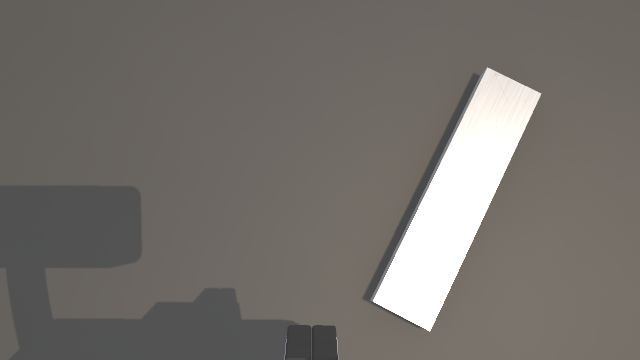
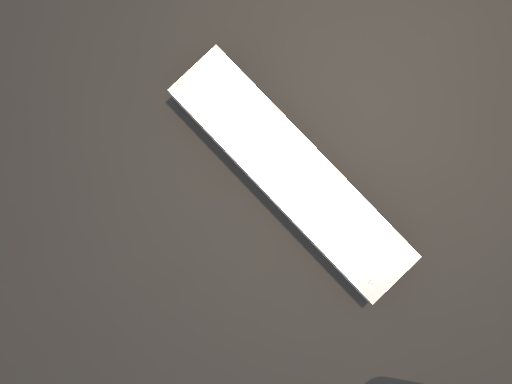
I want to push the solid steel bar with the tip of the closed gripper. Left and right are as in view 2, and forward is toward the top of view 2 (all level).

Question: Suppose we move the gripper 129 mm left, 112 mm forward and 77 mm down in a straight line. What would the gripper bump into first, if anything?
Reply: Nothing
